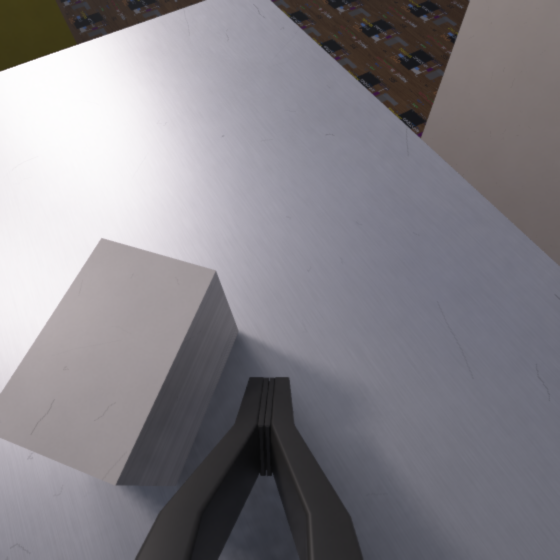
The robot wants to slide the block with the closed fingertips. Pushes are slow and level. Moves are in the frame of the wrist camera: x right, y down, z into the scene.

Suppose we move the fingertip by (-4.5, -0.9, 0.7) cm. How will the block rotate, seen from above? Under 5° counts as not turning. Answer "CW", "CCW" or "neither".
neither
